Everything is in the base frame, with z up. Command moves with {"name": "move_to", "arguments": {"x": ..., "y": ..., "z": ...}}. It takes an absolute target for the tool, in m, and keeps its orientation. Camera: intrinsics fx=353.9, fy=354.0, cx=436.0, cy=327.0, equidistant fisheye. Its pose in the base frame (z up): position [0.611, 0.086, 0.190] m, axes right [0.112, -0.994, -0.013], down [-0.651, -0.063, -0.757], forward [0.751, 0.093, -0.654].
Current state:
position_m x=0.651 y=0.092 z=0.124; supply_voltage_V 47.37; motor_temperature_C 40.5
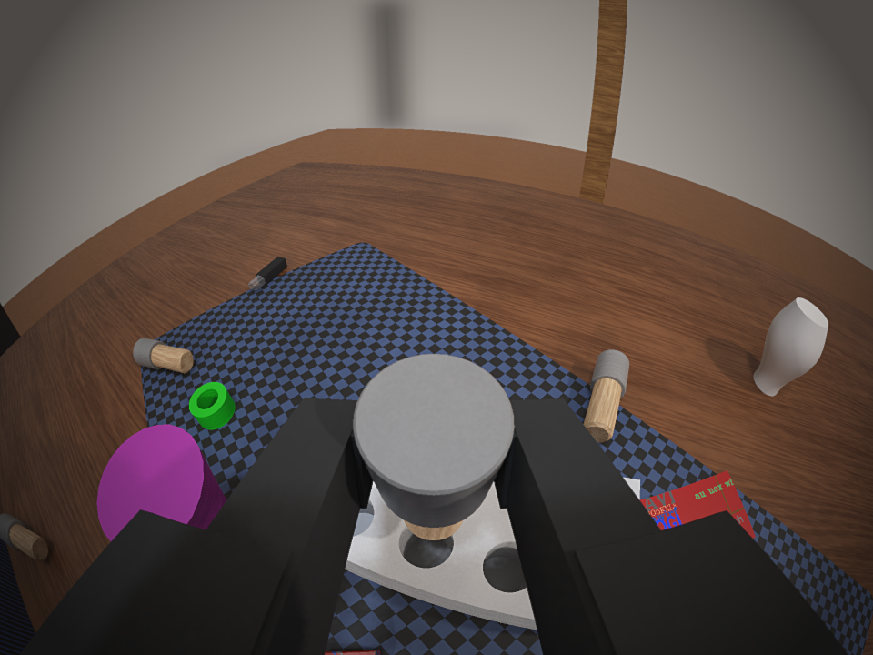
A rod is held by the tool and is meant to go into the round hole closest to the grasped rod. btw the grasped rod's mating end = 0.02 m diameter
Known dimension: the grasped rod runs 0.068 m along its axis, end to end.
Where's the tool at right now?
x=0.651 y=0.092 z=0.124
